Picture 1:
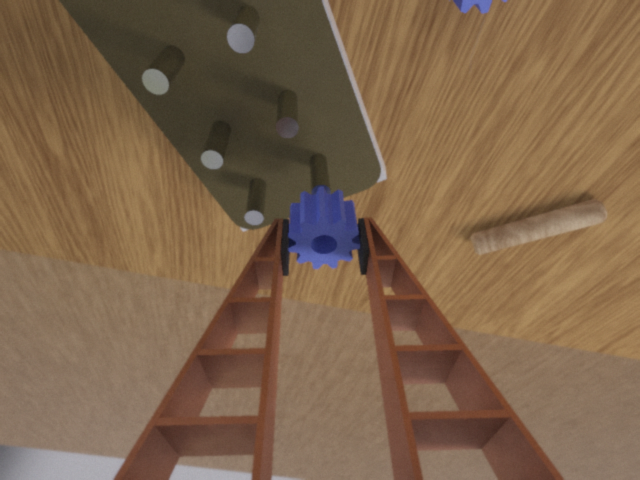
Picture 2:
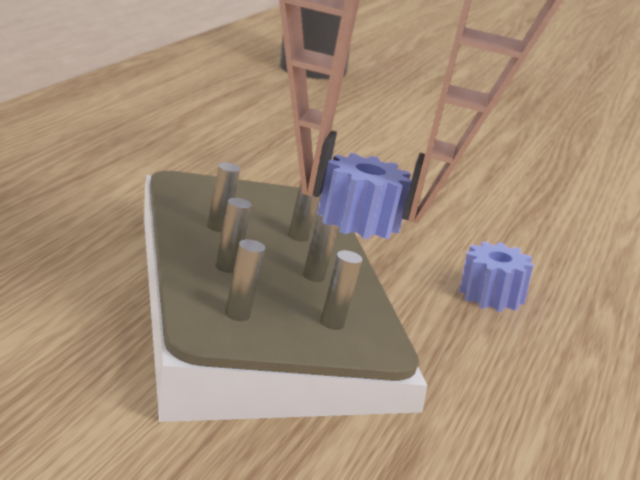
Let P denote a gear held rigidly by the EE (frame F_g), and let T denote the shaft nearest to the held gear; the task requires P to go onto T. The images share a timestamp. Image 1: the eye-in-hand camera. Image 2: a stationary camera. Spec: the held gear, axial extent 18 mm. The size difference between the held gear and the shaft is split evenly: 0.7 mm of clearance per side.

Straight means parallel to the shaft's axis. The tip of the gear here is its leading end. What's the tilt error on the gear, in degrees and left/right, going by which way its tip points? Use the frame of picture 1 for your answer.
2° right
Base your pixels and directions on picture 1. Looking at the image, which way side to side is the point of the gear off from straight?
Right
